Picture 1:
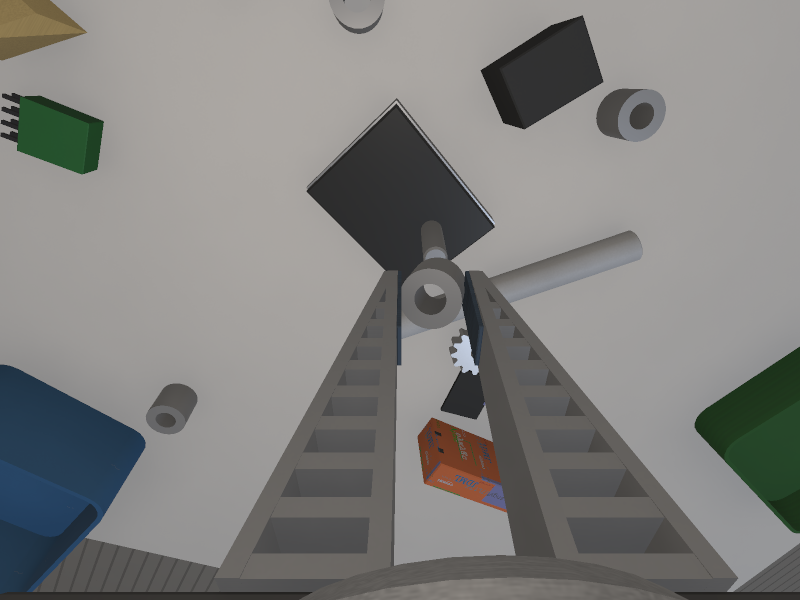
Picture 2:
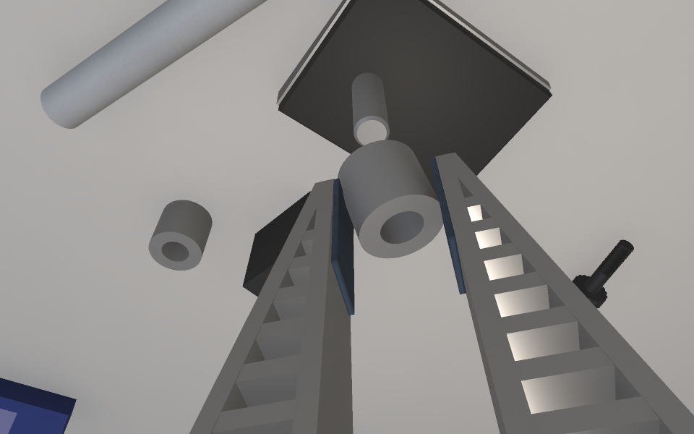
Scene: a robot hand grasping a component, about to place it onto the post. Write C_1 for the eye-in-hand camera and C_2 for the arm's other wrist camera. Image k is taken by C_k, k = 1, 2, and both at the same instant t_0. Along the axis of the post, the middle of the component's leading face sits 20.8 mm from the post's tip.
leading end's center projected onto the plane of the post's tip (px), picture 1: [434, 259]
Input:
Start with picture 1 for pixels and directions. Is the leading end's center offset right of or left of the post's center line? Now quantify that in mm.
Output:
left, 1 mm
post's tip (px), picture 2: [371, 133]
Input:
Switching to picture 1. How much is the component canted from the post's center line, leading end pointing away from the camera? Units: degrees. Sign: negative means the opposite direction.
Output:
16
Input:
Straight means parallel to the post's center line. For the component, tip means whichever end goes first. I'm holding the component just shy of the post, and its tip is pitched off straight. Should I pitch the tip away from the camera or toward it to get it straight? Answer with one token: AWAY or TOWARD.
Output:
TOWARD
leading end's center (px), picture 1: [437, 284]
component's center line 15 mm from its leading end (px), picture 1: [431, 296]
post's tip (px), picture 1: [435, 258]
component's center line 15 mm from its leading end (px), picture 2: [396, 215]
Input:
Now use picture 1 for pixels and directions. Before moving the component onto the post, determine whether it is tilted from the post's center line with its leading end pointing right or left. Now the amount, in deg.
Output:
right, 9°
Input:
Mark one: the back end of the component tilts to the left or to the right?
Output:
left
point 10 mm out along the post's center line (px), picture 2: [373, 151]
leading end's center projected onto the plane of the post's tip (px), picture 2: [373, 131]
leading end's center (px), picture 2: [377, 172]
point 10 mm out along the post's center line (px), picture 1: [437, 270]
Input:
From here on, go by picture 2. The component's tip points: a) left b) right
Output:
a
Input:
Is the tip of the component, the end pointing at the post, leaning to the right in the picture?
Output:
No
